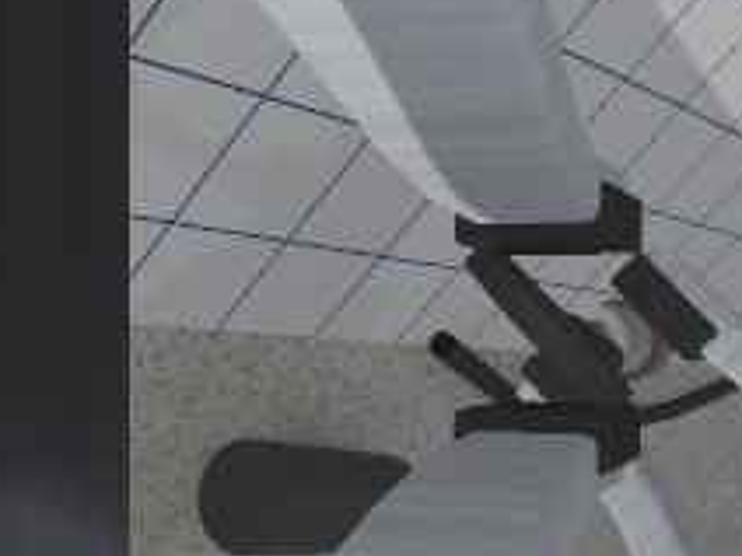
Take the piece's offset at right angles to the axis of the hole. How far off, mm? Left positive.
-2 mm
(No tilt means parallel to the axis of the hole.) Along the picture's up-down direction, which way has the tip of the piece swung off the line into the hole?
Downward
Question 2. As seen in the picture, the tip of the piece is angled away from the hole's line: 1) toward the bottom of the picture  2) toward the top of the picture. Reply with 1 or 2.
1
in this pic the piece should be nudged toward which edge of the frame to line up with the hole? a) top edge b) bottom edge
a
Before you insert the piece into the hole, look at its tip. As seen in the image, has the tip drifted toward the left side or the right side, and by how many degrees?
The left side, 2 degrees
